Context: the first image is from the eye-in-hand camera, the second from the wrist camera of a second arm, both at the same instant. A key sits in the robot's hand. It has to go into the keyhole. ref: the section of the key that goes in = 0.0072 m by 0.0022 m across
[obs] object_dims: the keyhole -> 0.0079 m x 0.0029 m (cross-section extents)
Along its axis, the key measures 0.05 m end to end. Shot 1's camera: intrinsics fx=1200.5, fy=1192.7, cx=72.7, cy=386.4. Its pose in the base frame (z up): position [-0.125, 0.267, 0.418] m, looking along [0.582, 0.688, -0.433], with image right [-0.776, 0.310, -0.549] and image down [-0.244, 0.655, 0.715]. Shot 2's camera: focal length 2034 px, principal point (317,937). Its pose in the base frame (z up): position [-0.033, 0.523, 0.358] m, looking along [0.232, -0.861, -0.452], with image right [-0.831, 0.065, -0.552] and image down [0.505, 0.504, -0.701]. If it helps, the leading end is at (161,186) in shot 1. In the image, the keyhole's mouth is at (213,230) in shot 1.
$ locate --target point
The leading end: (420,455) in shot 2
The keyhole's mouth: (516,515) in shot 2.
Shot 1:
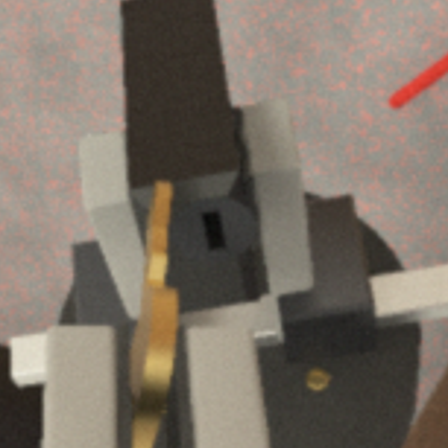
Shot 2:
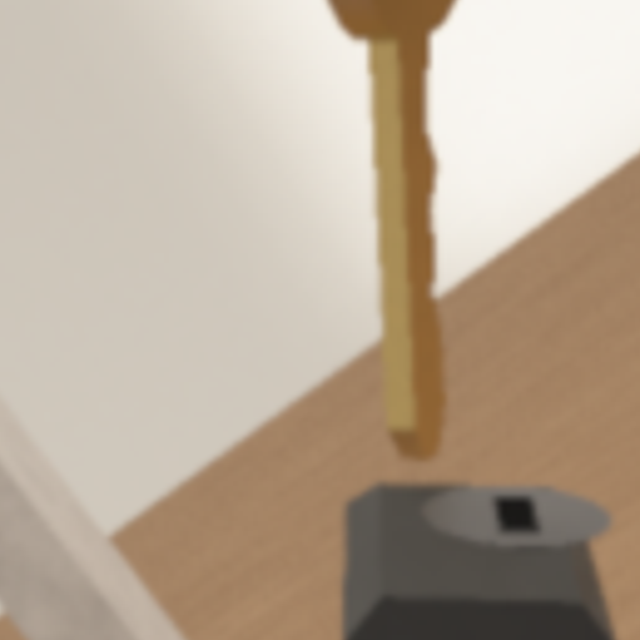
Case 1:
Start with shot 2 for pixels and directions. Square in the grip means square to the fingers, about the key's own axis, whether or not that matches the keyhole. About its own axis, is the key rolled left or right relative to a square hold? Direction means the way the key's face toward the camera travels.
left
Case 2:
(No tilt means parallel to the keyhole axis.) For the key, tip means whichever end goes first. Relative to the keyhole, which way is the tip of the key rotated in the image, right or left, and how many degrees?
Right, 5.2 degrees
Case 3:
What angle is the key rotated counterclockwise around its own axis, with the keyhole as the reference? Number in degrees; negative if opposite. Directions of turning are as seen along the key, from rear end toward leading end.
-22.2
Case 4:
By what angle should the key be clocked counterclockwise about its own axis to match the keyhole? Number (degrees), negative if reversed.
+22.2
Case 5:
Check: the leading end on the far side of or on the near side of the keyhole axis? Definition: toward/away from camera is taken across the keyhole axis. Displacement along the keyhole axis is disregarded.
far side
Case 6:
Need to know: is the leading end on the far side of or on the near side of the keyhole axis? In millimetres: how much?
far side, 10.4 mm
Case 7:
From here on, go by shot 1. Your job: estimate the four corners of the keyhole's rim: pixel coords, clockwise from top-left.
(201,212), (219,209), (226,247), (208,250)
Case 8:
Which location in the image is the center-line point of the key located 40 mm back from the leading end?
(146,378)
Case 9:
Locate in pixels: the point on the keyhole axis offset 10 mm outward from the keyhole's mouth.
(218,272)
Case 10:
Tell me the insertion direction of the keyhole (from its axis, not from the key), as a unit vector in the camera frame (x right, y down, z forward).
[0.01, -0.73, 0.69]
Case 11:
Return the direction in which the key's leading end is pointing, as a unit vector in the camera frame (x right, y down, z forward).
[0.10, -0.73, 0.67]
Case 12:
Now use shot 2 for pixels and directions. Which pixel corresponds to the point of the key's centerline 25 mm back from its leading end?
(404,94)
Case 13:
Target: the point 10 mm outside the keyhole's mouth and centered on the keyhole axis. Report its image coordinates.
(527,371)
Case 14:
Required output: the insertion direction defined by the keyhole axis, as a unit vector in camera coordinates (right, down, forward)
[-0.02, 0.86, 0.50]
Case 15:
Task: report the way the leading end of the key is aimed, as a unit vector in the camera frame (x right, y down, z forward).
[0.07, 0.87, 0.49]
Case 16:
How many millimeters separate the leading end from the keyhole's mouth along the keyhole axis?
0.7 mm
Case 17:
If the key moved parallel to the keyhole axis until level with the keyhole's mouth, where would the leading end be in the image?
(419,465)
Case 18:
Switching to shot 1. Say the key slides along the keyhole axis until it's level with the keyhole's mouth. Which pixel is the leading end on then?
(161,183)
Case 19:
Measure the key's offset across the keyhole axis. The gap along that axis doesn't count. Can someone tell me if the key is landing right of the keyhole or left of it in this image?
It's landing left of it.
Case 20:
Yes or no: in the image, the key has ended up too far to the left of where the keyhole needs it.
Yes
